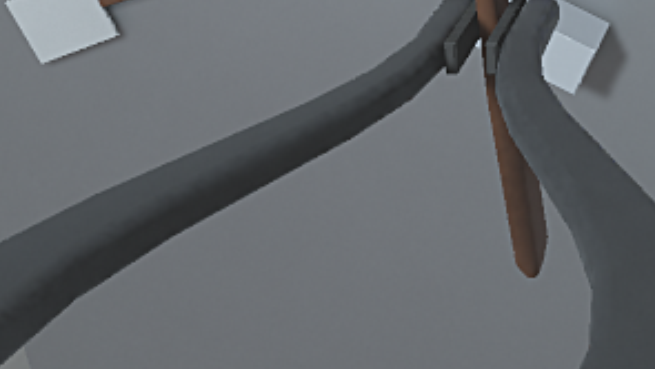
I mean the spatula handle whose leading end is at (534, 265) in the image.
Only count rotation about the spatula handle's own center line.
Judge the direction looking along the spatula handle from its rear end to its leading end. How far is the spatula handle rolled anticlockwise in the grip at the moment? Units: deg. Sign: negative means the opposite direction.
-8.1
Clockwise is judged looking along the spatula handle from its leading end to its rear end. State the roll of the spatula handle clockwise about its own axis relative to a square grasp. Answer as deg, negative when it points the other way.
-8.1
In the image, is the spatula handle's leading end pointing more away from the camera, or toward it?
Away
